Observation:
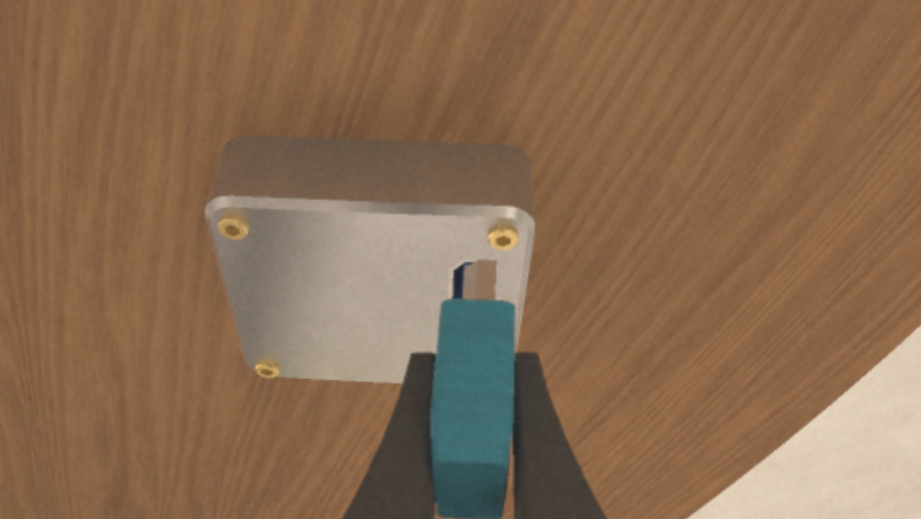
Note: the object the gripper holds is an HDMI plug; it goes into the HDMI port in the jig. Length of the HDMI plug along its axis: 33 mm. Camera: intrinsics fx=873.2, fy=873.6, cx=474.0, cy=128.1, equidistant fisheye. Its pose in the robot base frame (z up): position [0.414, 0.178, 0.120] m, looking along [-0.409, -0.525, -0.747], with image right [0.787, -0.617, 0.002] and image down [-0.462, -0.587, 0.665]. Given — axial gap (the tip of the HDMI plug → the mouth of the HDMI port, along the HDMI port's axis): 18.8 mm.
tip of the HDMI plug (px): (480, 289)
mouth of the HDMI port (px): (466, 287)
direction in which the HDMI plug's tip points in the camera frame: [0.05, -0.66, 0.75]
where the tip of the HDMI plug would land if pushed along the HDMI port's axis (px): (479, 196)
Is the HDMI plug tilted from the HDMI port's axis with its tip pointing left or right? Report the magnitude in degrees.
right, 3 degrees
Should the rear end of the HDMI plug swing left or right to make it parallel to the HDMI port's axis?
right
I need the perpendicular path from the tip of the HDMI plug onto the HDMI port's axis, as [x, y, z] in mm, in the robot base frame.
[-16.5, -17.5, 0.0]
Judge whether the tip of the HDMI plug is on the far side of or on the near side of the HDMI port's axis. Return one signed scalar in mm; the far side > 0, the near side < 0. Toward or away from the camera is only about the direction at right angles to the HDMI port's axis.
-24
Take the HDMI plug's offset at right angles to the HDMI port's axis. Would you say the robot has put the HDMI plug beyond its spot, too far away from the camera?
No
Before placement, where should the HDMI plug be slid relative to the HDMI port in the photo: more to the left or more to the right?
It should be slid more to the left.
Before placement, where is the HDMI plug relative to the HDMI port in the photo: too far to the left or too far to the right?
It's too far to the right.
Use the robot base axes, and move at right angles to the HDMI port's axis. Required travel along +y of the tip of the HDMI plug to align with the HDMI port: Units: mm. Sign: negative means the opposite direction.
-17
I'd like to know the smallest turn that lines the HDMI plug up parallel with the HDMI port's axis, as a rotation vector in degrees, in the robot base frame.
[2, 2, 0]
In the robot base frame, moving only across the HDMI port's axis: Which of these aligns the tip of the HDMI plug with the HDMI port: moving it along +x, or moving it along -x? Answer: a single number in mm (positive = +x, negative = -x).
-16
